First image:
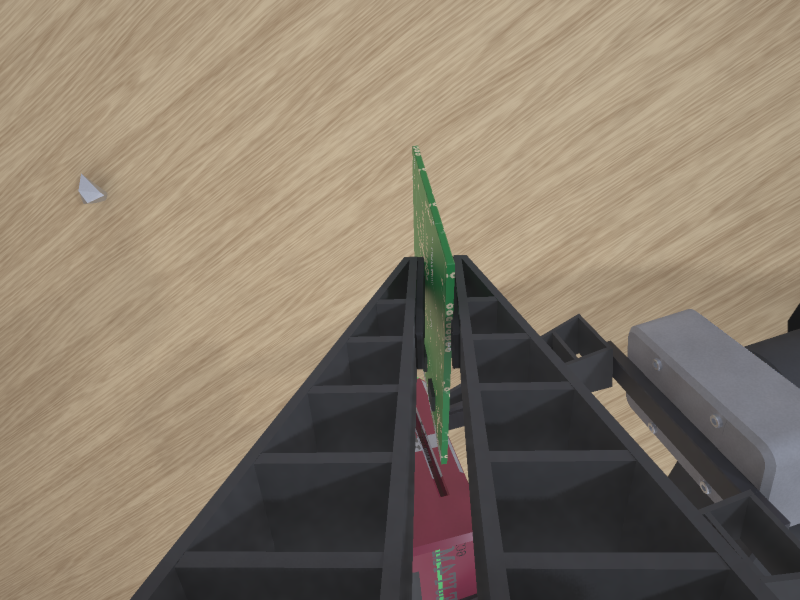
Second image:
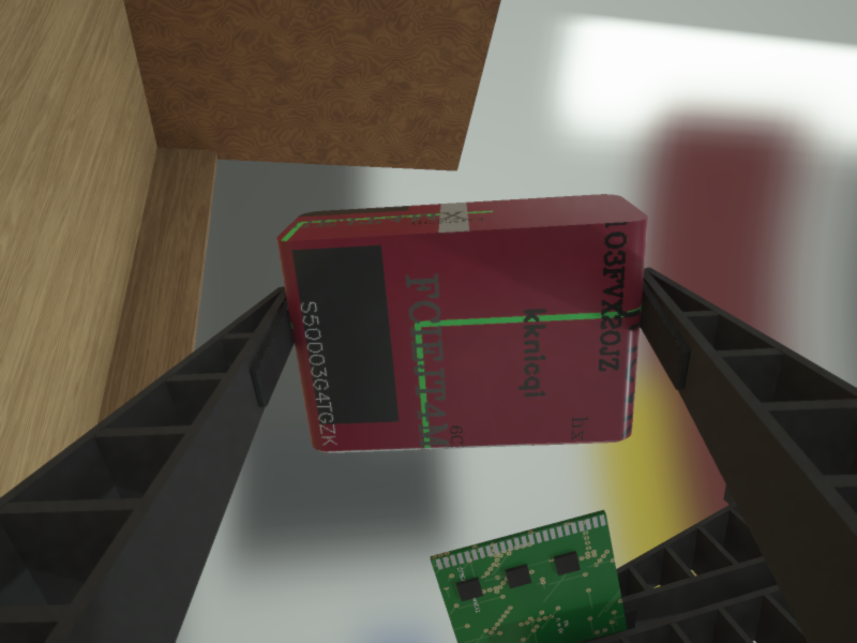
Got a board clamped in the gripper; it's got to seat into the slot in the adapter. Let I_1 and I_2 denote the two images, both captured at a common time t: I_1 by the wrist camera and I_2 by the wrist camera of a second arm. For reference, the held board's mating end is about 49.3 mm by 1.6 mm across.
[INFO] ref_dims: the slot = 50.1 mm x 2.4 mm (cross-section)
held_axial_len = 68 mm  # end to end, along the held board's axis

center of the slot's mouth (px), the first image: [423, 439]
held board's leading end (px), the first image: [429, 392]
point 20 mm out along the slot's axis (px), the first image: [419, 396]
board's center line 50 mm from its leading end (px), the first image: [430, 260]
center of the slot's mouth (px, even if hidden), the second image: [457, 430]
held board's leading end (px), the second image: [517, 534]
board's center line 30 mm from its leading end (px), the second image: [537, 613]
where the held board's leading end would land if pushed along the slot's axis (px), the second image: [515, 428]
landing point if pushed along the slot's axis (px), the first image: [435, 470]
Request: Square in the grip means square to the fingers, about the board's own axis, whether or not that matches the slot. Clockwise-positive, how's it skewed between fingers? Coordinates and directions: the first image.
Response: -8.4°
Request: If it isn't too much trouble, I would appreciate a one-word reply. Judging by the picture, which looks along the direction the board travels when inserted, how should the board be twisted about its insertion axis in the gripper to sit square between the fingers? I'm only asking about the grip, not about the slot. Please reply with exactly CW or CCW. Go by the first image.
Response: CW
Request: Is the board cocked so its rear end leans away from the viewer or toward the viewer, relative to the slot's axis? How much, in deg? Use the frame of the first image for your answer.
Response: toward, 10.2°
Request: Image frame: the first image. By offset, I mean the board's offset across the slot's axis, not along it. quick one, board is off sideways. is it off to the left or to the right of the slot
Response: to the right
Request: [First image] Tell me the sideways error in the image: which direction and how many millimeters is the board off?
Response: Right, 3.3 mm
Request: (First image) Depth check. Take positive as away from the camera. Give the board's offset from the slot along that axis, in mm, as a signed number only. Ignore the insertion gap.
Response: -14.2
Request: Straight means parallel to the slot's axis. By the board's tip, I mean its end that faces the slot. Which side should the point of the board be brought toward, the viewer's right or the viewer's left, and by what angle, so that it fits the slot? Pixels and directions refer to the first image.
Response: The viewer's right, 2.6°
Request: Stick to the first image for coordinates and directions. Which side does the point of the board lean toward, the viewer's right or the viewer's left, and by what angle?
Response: The viewer's left, 2.6°
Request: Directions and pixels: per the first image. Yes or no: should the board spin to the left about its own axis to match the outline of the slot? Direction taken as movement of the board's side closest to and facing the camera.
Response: no
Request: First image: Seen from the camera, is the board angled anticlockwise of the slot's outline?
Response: No
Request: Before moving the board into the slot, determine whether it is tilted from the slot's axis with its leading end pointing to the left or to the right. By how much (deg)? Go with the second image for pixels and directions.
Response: left, 10.5°
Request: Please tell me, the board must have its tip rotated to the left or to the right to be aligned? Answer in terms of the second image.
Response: To the right.
